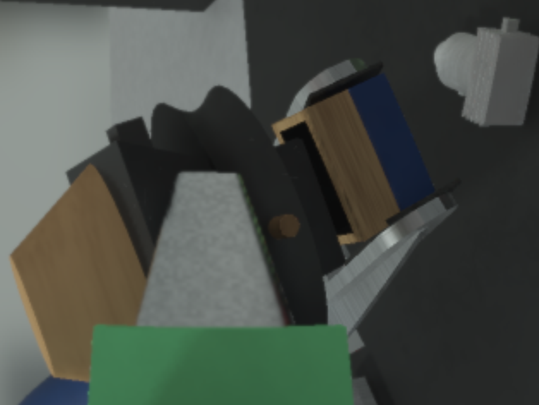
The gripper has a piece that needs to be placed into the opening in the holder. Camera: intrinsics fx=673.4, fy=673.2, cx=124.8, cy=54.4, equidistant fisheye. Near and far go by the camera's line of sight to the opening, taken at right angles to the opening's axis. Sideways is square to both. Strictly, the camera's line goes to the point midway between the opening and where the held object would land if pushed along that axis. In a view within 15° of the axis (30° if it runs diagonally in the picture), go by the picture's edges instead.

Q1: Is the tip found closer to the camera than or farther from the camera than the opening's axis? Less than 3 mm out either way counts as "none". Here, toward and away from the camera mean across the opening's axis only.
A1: closer
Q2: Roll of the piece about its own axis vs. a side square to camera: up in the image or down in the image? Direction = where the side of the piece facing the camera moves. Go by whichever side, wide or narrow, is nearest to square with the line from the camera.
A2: down
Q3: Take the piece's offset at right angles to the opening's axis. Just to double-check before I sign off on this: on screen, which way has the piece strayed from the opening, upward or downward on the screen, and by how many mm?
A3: Downward, 3.6 mm
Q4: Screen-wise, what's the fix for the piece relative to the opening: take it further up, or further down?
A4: Take it further up on the screen.
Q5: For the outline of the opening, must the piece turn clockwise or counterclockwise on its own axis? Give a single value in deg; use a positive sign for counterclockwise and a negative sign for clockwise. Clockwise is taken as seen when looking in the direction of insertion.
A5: 1
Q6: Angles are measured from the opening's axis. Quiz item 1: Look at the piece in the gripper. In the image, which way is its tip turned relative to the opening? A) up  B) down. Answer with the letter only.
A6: B
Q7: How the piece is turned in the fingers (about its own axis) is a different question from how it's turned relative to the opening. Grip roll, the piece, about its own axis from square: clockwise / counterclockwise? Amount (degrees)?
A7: 28 degrees clockwise
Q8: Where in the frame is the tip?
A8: [309, 203]
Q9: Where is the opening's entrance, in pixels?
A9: [316, 181]
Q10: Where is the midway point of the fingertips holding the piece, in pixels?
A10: [196, 240]
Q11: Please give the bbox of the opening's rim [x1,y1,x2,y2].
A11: [279, 120, 354, 238]
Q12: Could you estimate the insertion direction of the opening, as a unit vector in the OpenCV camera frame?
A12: [0.87, -0.29, 0.40]
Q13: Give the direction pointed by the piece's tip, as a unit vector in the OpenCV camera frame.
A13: [0.89, -0.23, 0.40]
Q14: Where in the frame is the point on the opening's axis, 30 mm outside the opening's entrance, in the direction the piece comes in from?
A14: [208, 235]
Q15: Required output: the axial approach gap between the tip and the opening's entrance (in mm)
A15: 11.6
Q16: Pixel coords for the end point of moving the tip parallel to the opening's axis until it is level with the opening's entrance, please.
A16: [349, 181]
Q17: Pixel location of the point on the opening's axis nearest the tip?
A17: [277, 201]
